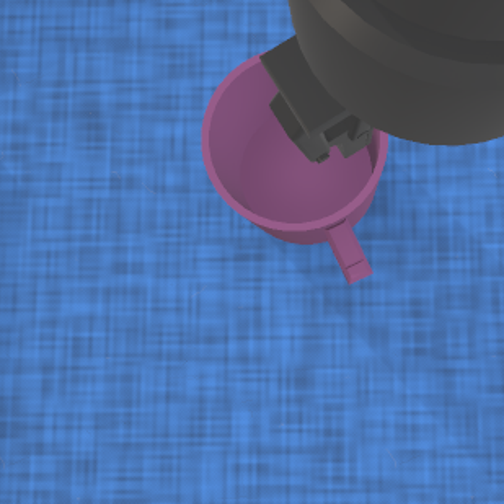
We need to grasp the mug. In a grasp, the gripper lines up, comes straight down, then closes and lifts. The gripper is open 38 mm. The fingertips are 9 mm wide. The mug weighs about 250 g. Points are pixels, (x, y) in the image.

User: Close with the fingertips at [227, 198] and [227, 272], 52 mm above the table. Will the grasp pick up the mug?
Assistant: No
